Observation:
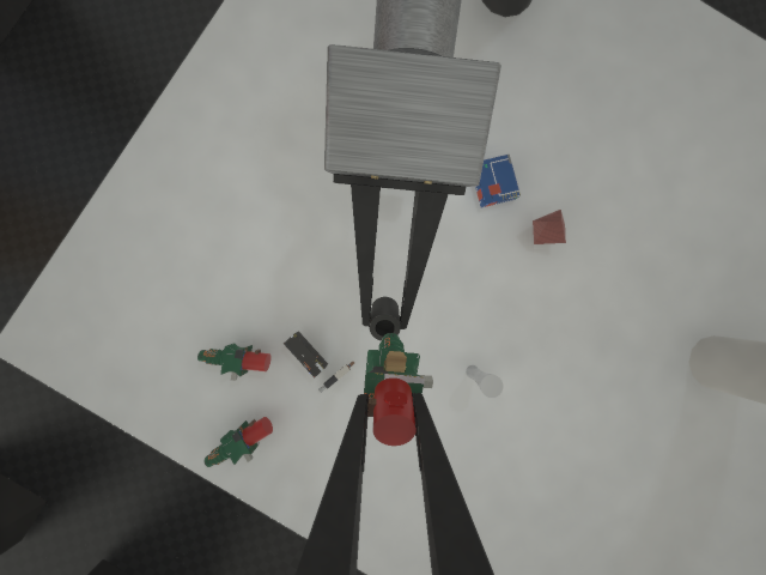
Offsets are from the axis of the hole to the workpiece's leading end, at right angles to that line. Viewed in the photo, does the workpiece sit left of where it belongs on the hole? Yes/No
No

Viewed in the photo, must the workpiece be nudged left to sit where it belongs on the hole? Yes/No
Yes

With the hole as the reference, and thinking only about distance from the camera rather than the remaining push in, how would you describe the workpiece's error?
Further from the camera than the target

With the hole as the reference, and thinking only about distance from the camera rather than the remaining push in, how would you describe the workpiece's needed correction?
Closer to the camera
